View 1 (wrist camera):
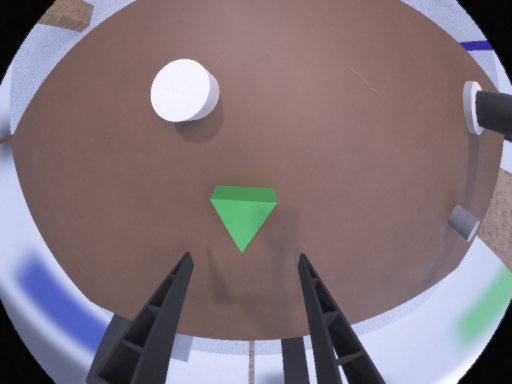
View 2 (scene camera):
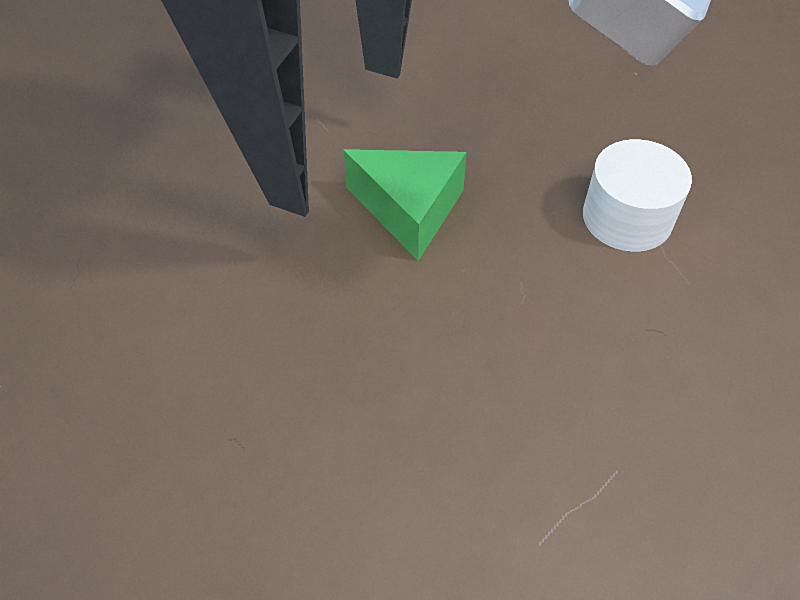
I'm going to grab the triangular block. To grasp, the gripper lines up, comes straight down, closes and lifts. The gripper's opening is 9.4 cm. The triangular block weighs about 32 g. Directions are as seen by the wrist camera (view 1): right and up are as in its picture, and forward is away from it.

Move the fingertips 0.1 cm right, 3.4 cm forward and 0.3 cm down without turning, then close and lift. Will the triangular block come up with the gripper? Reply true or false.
false

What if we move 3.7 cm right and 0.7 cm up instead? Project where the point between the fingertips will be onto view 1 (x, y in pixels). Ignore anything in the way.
[288, 253]
